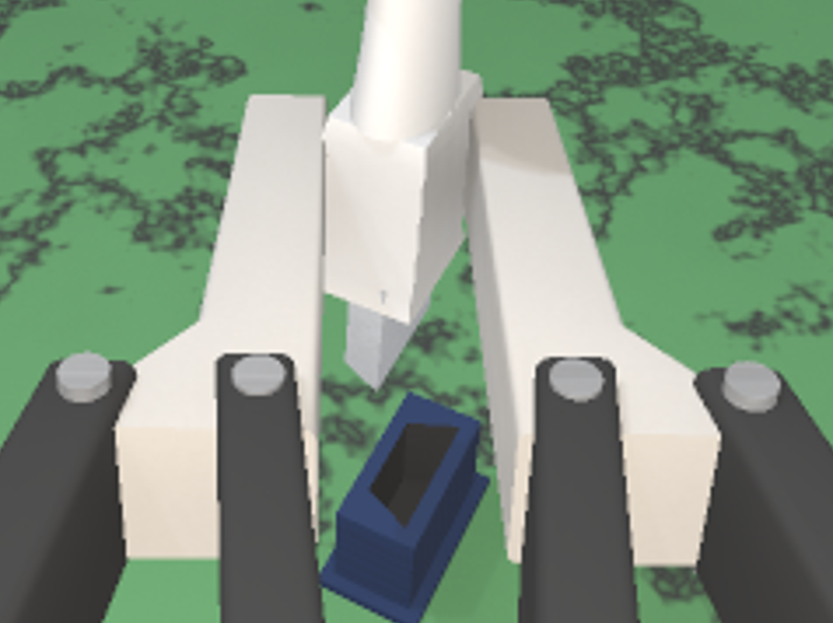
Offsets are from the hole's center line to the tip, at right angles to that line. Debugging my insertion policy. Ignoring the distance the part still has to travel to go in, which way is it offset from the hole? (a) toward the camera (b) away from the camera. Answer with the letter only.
a
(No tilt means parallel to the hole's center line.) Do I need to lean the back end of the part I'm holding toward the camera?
Yes.
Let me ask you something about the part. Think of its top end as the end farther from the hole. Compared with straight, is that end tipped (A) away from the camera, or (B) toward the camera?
A
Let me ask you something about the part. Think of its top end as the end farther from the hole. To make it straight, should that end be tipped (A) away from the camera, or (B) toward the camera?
B
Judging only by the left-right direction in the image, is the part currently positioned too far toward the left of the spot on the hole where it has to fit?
Yes
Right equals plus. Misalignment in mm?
-4.9 mm
